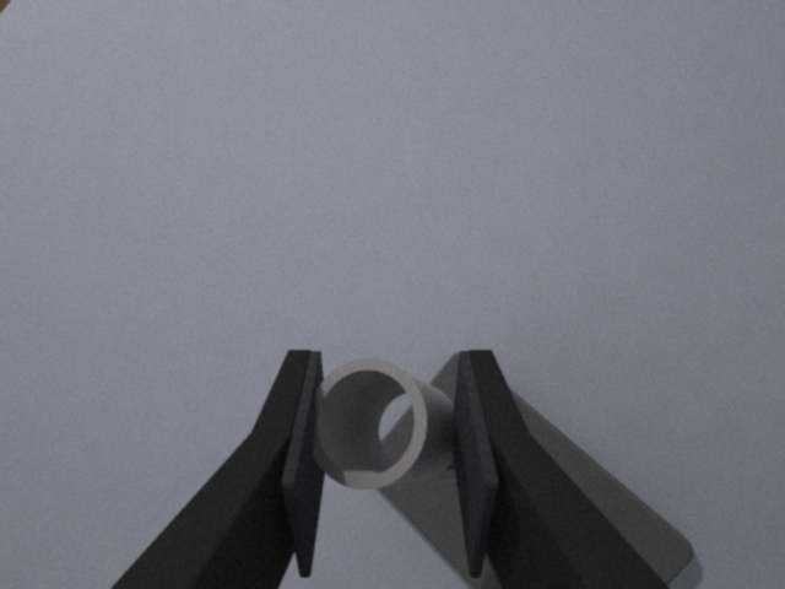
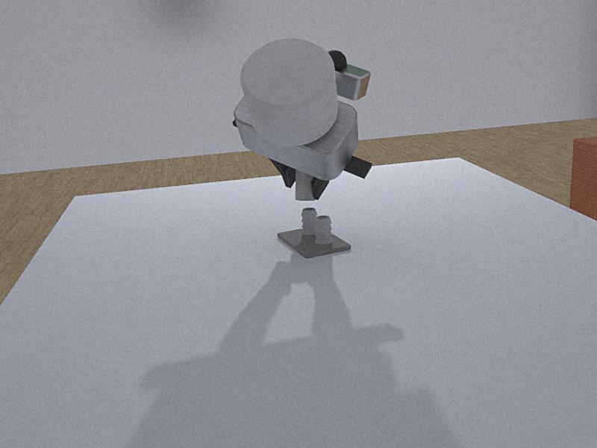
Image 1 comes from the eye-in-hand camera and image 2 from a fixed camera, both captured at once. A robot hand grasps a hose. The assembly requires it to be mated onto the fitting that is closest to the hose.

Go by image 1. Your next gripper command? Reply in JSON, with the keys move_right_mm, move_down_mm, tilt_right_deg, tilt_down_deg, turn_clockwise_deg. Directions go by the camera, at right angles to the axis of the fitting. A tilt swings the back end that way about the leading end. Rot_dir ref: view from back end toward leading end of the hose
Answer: {"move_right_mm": 5.8, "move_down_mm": 5.4, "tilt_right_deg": -1, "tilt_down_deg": 10, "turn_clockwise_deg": 0}
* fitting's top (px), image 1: (449, 451)
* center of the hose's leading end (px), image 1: (414, 430)
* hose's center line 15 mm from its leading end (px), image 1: (393, 426)
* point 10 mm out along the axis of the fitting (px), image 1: (438, 460)
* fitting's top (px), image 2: (308, 209)
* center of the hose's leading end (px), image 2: (305, 199)
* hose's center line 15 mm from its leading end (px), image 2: (305, 184)
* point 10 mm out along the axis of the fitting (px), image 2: (308, 199)
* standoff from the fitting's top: 7.5 mm
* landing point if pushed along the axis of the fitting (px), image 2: (305, 207)
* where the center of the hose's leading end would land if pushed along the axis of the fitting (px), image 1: (423, 426)
